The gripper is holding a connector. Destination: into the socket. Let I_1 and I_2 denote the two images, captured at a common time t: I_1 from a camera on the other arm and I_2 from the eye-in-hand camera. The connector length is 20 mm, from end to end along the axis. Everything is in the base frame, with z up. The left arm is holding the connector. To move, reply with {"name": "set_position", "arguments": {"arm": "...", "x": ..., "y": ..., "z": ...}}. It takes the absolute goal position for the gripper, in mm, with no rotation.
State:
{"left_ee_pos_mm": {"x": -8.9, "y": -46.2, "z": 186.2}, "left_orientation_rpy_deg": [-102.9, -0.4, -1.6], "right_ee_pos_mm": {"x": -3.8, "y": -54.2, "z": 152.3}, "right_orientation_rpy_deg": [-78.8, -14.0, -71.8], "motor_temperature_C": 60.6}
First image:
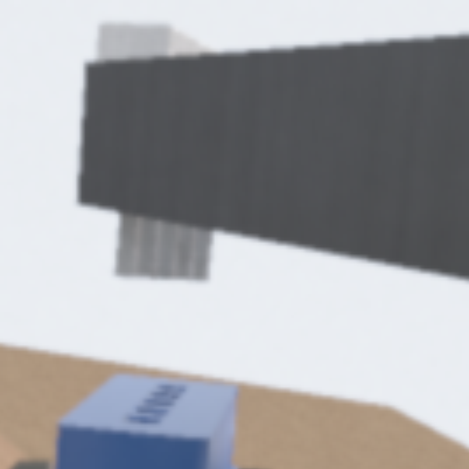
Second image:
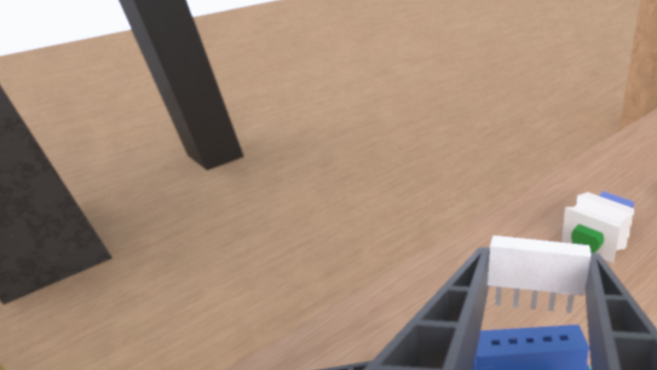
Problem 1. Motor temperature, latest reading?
60.6 C

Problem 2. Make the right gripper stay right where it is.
{"name": "set_position", "arguments": {"arm": "right", "x": -3.8, "y": -54.2, "z": 152.3}}
